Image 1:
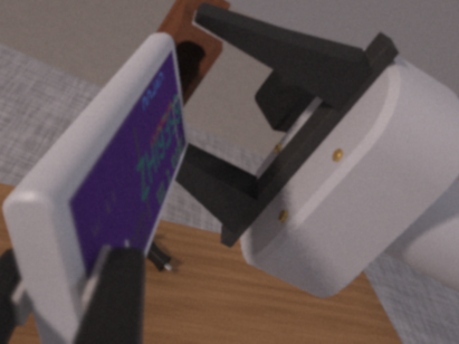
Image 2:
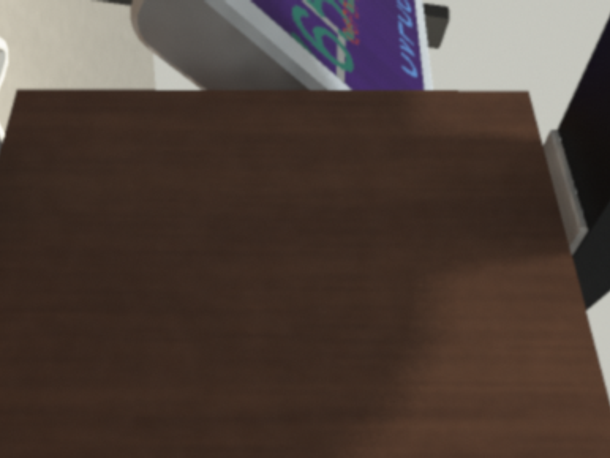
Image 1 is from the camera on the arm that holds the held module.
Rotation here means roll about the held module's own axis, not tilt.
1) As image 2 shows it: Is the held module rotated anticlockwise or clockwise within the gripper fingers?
Clockwise
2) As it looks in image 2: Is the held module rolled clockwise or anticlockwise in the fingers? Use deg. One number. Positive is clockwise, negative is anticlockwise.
+6
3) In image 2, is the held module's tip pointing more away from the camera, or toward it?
Toward
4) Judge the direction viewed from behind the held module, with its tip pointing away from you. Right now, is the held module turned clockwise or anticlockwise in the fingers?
Anticlockwise
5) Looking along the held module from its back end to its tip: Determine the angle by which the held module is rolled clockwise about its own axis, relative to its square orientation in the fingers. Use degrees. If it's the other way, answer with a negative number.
-6
